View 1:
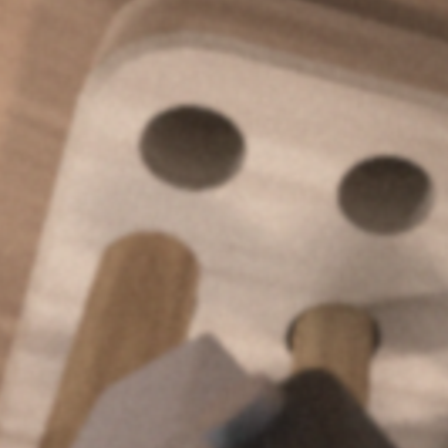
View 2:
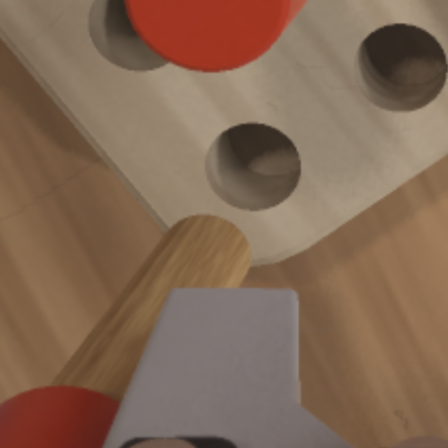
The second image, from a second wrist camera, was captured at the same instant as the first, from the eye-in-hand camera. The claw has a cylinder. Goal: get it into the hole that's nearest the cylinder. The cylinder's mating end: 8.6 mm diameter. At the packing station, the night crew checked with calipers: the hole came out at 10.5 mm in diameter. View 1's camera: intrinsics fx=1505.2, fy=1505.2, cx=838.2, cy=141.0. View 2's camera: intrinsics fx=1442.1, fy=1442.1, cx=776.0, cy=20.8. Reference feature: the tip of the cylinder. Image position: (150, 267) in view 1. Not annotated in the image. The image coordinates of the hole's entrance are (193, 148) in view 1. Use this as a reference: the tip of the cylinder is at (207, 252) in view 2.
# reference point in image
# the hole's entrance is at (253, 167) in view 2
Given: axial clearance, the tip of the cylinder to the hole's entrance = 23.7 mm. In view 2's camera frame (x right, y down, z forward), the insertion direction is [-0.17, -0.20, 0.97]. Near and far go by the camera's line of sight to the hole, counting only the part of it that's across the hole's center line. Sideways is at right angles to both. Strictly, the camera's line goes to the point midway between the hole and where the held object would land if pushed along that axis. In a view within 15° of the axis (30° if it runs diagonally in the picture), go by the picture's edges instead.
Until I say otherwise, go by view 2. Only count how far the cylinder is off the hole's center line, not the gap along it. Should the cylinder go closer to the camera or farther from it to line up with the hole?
Closer
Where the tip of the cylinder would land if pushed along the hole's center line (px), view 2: (251, 178)
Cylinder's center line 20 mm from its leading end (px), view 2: (147, 343)
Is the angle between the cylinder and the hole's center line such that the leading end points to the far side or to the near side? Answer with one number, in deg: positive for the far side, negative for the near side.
-2.9
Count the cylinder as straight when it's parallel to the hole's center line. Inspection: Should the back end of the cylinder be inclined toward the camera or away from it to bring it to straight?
The back end should be inclined 2.9° toward the camera.
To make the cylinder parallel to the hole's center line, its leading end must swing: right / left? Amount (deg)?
1.2 deg left
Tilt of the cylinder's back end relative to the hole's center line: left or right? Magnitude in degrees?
1.2 deg left
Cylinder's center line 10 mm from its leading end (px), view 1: (134, 328)
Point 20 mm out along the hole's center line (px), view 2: (217, 226)
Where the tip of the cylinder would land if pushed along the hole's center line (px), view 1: (185, 138)
